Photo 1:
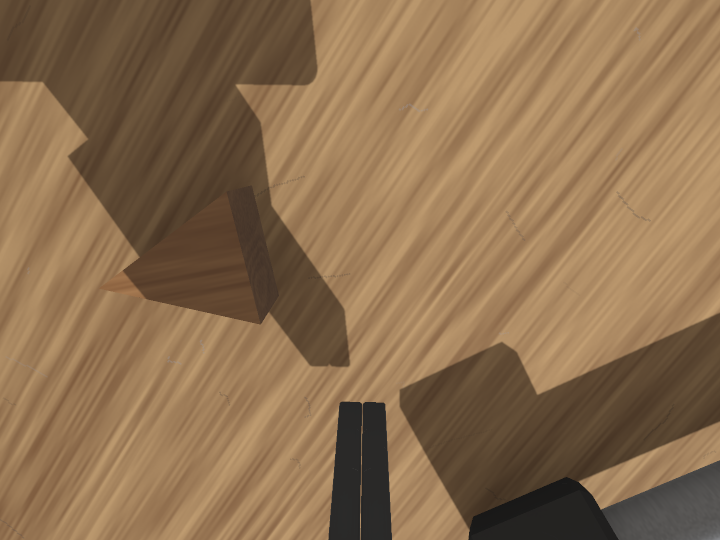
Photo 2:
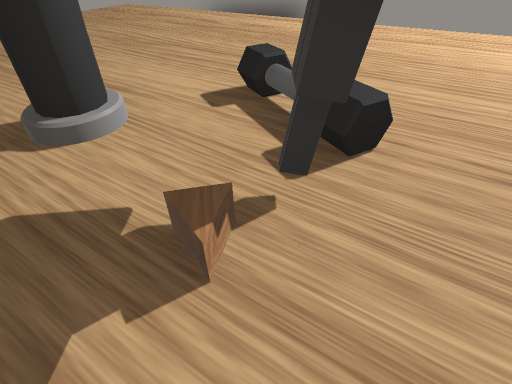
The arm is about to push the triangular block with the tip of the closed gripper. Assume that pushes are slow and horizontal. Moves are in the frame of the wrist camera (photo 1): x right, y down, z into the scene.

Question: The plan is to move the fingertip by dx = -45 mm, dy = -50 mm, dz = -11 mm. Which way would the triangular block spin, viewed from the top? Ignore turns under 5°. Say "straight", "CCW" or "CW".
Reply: CCW

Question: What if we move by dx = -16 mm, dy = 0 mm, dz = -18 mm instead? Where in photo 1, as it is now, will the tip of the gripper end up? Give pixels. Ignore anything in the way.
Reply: (304, 444)
